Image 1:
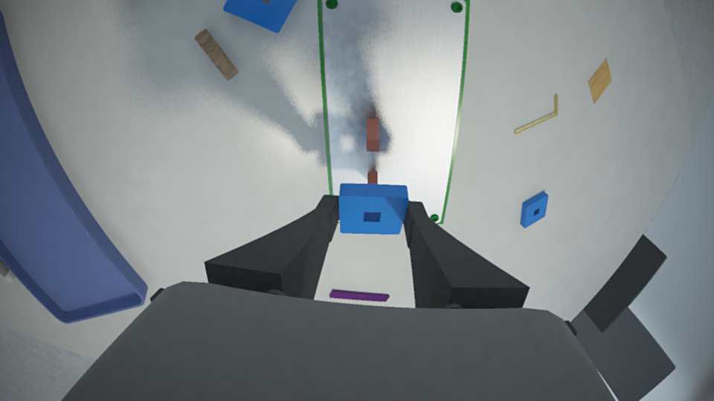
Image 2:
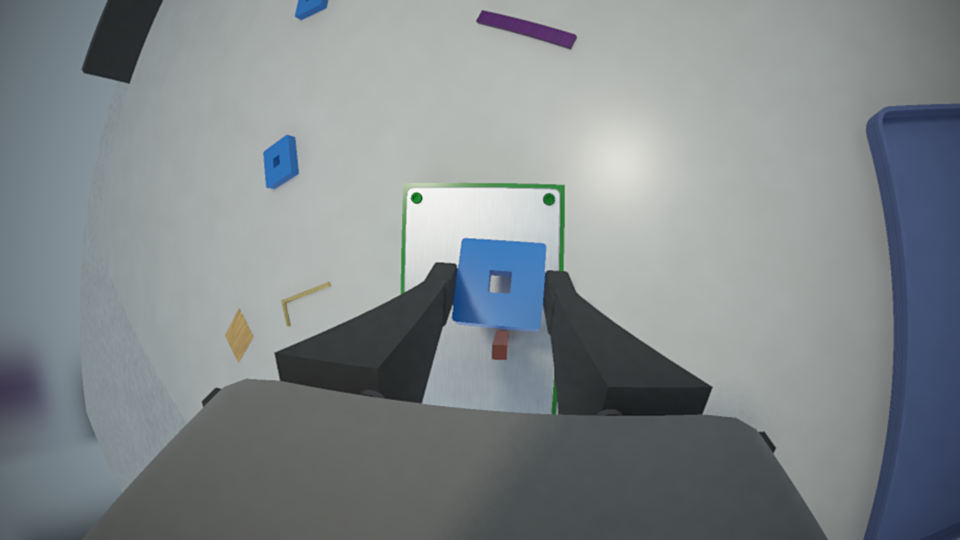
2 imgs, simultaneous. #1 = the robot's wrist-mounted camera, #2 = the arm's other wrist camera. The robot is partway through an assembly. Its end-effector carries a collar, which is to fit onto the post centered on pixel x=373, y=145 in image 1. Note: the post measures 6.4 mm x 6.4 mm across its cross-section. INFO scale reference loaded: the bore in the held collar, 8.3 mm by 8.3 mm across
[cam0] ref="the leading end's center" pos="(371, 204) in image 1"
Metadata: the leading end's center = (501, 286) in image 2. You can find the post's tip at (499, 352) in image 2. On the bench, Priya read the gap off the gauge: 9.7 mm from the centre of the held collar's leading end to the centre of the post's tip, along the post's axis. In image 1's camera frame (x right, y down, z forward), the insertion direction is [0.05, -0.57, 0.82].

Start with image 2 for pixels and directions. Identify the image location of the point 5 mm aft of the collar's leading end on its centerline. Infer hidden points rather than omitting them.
(500, 283)
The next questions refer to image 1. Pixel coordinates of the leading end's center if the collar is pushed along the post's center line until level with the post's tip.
(372, 193)
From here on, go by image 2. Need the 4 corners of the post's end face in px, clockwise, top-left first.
(491, 344), (507, 345), (506, 360), (491, 359)
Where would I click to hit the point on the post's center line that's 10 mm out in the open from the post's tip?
(498, 358)
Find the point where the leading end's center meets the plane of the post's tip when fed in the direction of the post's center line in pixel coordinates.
(502, 285)
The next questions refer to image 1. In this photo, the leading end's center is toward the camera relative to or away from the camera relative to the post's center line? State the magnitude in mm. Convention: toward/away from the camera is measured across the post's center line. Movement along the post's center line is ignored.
Away, 28 mm
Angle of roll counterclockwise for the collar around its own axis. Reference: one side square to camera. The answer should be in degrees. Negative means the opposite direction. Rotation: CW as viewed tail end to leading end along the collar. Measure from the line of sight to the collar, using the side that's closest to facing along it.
-4
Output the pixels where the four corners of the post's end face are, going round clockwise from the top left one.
(366, 139), (379, 139), (379, 151), (366, 151)
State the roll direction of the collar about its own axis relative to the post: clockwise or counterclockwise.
Clockwise
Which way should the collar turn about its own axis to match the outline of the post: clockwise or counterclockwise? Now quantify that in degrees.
Counterclockwise, 3 deg
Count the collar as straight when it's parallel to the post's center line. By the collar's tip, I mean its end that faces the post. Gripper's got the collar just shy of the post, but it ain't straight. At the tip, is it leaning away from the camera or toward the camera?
Toward
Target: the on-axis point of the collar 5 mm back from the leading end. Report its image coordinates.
(371, 212)
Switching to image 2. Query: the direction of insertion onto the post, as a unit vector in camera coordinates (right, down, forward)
[0.09, -0.03, 1.00]
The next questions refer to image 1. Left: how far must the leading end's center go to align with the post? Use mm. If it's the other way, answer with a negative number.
0
